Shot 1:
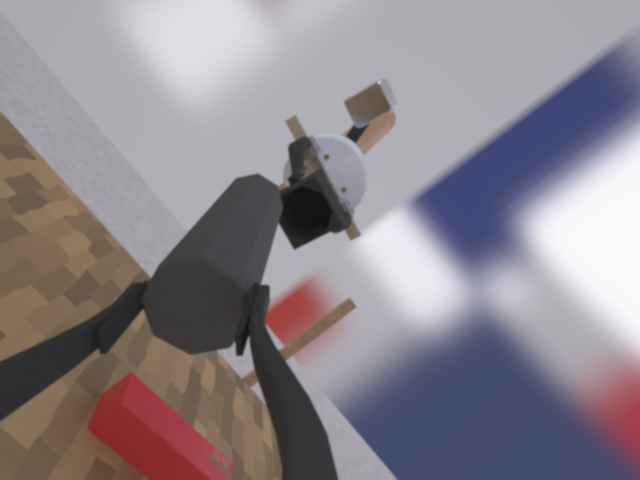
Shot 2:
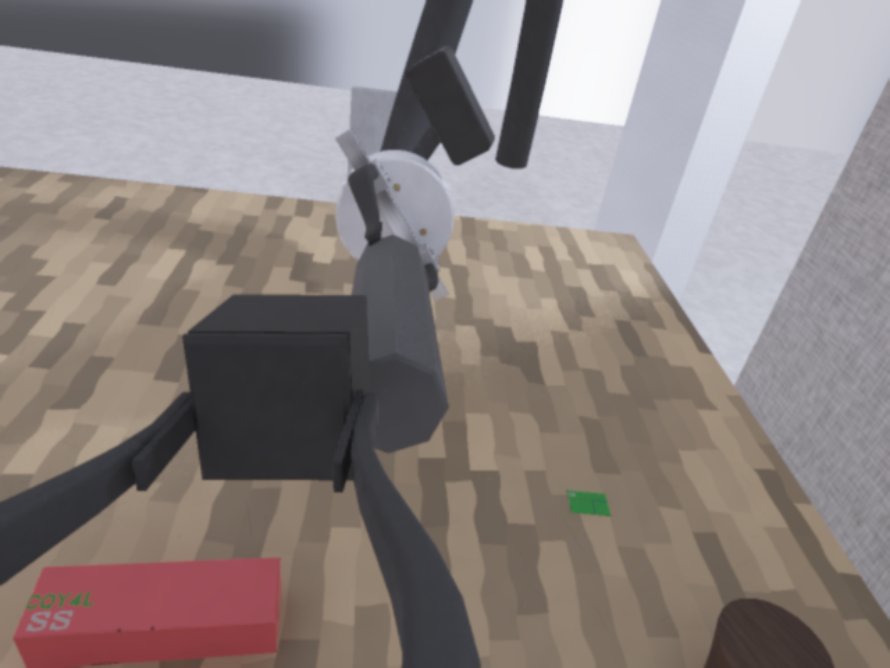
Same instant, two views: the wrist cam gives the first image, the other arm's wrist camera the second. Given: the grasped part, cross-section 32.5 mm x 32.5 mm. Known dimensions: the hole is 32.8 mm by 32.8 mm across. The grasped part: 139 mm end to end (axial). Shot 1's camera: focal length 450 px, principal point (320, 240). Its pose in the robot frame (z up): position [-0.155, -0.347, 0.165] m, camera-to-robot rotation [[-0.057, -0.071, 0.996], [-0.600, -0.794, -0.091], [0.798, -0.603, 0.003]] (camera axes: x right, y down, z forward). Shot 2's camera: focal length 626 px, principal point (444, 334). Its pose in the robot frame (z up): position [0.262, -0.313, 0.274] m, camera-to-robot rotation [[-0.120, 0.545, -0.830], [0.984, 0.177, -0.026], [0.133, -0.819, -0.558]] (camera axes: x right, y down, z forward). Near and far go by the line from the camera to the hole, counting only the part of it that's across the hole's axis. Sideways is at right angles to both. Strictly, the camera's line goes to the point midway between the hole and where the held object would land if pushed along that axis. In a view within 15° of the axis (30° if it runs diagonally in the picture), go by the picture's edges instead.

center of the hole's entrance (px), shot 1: (304, 214)
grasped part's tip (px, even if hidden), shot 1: (254, 201)
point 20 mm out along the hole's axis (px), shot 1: (299, 222)
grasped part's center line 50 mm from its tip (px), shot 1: (241, 225)
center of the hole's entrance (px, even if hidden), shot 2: (304, 357)
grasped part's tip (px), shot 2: (391, 407)
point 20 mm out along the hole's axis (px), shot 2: (318, 333)
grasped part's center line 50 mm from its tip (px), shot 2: (391, 339)
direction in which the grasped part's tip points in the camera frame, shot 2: [0.08, 0.40, -0.91]
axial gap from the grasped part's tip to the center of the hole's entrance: 11.5 mm
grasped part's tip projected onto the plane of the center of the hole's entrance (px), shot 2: (388, 424)
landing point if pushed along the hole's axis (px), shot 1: (258, 197)
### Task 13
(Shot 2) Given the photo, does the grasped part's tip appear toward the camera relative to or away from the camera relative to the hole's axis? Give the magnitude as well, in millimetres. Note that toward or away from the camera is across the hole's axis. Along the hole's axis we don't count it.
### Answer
away, 10.9 mm
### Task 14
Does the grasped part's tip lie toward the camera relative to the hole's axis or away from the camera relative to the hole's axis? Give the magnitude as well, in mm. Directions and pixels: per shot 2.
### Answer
away, 10.9 mm
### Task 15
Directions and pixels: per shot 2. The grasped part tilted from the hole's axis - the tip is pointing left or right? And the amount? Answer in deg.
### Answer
right, 6°
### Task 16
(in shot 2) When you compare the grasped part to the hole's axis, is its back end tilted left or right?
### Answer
left
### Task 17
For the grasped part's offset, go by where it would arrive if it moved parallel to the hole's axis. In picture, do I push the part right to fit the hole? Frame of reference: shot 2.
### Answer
No
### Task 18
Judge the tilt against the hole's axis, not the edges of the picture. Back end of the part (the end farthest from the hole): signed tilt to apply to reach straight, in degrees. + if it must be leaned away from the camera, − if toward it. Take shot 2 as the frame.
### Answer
3°
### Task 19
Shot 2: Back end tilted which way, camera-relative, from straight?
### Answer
Toward the camera.
